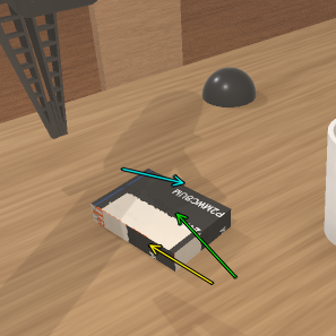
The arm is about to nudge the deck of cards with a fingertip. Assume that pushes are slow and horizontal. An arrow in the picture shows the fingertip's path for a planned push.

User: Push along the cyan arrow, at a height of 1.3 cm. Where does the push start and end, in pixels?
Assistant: From [122, 169] to [182, 182]

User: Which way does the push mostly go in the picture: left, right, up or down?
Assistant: right

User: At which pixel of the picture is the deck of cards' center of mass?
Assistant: [160, 215]

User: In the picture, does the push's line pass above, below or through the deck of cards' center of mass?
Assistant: Above it

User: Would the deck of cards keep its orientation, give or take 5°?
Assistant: No
